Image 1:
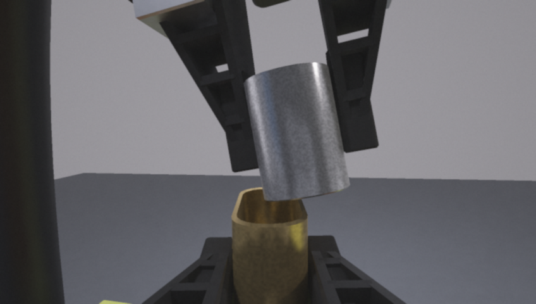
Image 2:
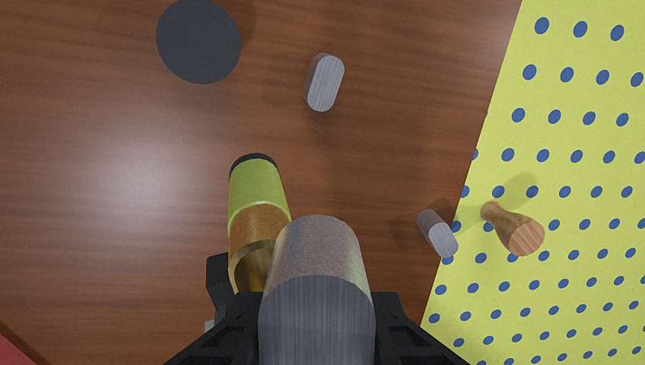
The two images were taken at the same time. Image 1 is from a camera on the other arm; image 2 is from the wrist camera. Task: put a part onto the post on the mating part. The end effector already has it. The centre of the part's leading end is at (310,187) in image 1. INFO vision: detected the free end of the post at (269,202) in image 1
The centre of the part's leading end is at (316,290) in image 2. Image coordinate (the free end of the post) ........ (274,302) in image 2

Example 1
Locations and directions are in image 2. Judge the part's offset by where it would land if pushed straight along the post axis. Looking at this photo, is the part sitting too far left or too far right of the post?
It's sitting too far right.
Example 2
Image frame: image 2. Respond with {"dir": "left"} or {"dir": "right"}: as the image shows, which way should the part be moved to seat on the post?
{"dir": "left"}
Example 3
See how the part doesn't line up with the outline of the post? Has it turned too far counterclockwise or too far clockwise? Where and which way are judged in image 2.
clockwise
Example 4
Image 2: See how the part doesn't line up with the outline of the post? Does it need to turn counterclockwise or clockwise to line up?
counterclockwise
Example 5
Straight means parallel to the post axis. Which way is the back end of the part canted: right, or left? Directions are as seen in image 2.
It's canted left.
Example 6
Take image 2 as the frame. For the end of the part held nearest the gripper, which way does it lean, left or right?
left
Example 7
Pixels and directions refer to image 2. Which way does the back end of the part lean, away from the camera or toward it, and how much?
Toward the camera, 8 degrees.
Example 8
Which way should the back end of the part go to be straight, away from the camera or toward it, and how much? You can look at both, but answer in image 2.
Away from the camera, 8 degrees.
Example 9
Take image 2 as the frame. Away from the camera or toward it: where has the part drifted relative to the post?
Toward it
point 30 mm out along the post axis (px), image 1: (267,80)
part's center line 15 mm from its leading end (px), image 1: (299,130)
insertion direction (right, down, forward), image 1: [0.02, 0.99, 0.12]
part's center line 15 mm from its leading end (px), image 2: (316,330)
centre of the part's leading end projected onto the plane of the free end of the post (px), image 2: (314,282)
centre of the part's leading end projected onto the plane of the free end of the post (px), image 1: (310,199)
